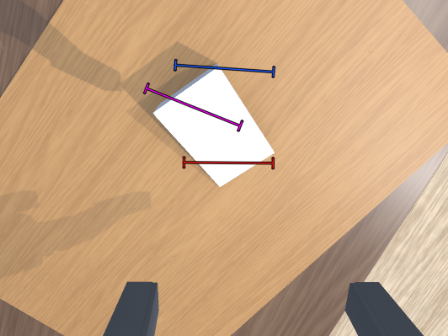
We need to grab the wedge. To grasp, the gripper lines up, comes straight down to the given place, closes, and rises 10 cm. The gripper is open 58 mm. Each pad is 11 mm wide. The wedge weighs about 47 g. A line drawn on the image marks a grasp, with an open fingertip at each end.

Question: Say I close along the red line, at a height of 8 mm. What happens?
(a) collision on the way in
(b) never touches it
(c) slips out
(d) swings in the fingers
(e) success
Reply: c
